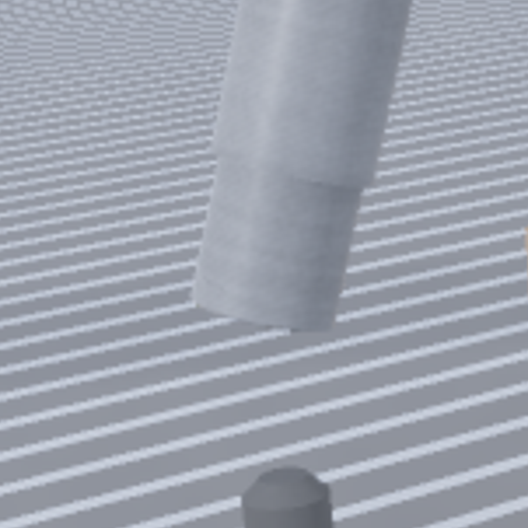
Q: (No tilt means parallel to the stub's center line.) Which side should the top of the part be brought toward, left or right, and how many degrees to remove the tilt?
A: Left, 17°
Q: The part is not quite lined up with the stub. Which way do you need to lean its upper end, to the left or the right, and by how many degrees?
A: To the left, 17°
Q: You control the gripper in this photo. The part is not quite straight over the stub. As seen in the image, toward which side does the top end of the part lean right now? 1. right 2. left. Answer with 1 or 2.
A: 1
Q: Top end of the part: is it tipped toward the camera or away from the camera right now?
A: away
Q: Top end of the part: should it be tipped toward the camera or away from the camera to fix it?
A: toward
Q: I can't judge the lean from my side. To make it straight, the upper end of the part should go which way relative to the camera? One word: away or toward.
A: toward
